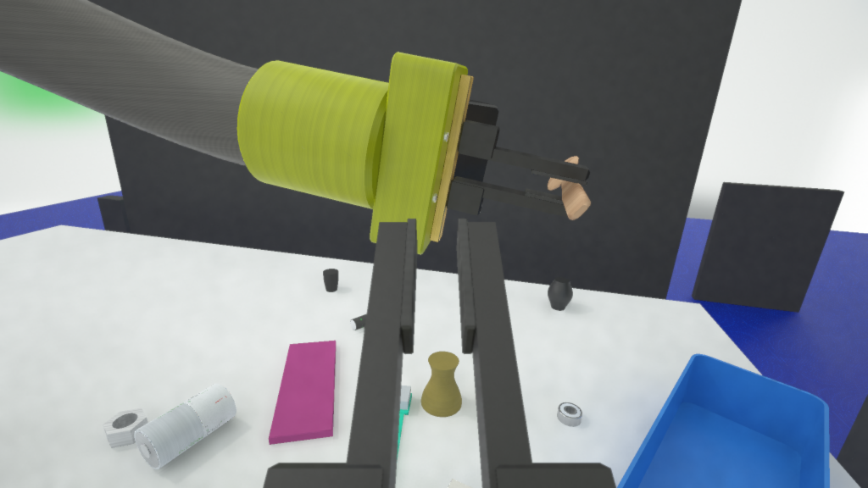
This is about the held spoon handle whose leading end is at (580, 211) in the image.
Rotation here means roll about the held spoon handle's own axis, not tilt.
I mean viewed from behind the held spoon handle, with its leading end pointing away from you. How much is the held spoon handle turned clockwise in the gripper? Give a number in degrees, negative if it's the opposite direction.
-27.3
